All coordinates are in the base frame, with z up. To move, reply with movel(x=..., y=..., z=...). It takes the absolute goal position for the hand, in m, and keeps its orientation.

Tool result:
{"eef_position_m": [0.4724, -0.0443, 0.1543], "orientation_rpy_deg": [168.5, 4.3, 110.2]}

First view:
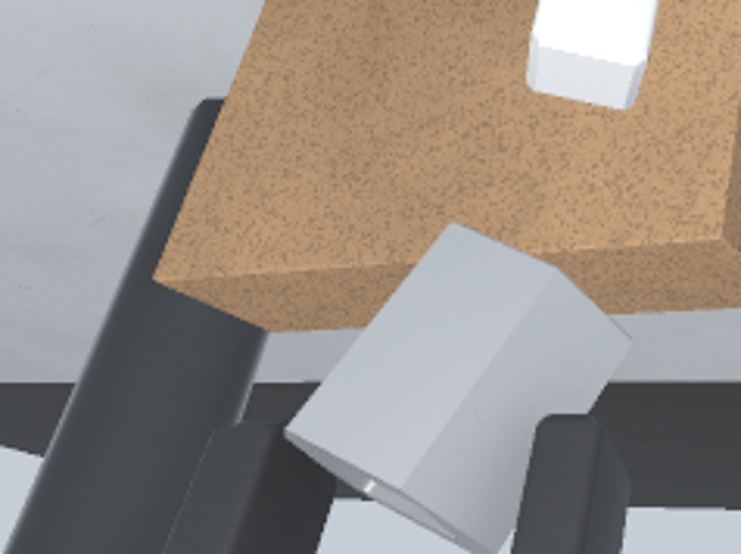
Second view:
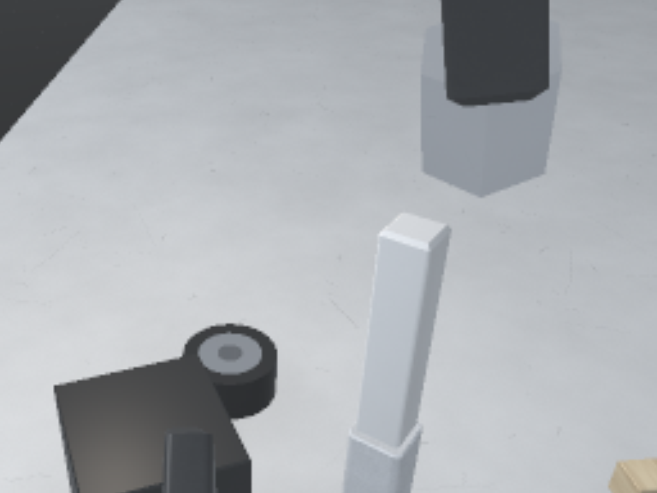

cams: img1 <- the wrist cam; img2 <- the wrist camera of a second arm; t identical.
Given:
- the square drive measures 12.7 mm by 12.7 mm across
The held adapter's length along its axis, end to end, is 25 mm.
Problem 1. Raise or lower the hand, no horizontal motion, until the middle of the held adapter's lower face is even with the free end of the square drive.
movel(x=0.4724, y=-0.0443, z=0.1322)

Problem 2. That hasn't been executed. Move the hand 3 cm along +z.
movel(x=0.4724, y=-0.0443, z=0.1843)

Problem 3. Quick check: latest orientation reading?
[168.5, 4.3, 110.2]
